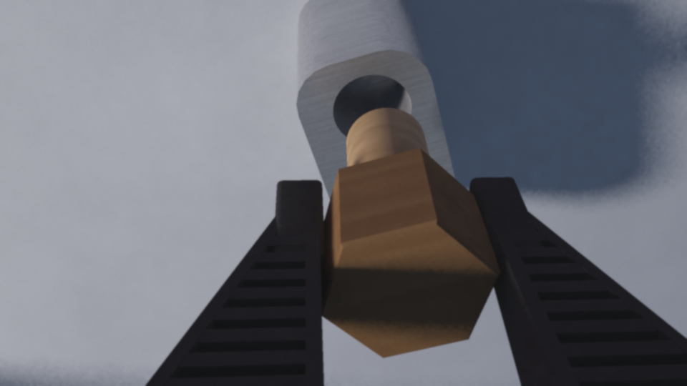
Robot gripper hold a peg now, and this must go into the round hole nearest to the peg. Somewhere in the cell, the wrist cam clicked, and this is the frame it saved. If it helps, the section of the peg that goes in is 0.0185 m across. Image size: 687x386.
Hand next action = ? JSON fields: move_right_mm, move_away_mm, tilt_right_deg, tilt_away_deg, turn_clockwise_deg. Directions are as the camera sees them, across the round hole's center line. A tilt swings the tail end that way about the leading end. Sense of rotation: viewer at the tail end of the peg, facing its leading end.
{"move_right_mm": -1.8, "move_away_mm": -0.3, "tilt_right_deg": 1, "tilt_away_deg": 3, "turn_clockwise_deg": 0}
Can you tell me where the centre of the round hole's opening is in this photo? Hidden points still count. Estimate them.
(372, 110)
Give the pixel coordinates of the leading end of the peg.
(385, 140)
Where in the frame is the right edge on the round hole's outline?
(411, 103)
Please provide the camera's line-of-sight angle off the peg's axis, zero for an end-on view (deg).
29
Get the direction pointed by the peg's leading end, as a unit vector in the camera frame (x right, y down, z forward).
[-0.02, -0.54, 0.84]
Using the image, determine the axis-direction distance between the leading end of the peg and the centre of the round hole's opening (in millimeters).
14.6
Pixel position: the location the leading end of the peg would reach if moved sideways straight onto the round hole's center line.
(377, 140)
